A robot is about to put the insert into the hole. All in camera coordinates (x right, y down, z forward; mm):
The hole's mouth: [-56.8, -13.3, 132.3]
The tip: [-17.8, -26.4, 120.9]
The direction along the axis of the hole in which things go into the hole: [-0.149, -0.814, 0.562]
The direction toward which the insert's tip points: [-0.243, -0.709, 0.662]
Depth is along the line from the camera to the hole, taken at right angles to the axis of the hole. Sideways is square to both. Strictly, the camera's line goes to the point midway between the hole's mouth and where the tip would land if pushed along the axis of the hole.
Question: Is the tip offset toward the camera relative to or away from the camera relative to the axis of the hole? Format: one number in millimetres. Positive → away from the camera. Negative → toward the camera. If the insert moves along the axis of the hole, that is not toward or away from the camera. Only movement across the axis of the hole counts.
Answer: -26.0
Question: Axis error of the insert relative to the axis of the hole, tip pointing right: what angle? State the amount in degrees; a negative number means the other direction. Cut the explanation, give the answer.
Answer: -3
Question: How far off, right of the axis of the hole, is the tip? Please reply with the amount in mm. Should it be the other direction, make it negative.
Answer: 33.8
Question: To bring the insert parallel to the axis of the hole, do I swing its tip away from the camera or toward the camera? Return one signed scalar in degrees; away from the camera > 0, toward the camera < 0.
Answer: -9
